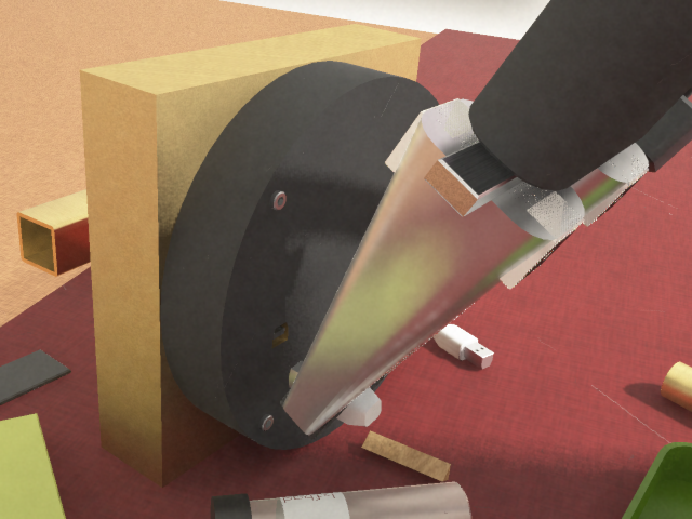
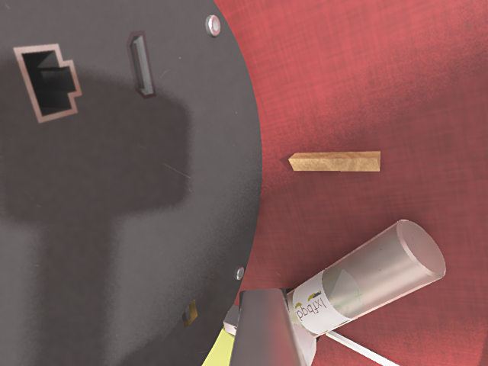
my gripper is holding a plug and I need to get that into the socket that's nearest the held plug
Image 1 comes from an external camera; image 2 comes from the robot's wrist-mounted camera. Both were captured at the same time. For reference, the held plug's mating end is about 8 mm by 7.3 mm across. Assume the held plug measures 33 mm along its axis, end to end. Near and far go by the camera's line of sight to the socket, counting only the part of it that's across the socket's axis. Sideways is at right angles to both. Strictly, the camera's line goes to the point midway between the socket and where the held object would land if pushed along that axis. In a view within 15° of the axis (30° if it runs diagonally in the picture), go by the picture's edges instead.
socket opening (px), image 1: [280, 334]
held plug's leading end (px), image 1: [295, 372]
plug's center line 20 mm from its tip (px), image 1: [341, 396]
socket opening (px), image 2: [189, 314]
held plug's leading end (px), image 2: [228, 318]
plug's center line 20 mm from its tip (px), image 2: [277, 338]
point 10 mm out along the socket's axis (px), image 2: [212, 323]
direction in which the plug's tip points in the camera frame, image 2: [-0.87, -0.17, 0.46]
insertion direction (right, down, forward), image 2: [-0.87, -0.15, 0.47]
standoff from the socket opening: 11 mm
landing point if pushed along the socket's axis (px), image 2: [204, 308]
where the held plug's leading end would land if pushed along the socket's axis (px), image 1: [270, 359]
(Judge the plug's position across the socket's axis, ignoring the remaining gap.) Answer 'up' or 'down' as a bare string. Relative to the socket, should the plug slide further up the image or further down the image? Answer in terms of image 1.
up
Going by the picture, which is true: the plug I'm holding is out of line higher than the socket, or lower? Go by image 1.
lower
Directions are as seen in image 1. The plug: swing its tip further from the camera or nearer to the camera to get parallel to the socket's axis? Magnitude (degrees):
1° nearer
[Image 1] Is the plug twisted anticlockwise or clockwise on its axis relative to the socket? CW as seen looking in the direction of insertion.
anticlockwise
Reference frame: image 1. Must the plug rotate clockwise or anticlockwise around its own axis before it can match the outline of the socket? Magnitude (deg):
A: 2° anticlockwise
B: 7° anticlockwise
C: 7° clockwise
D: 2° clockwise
C
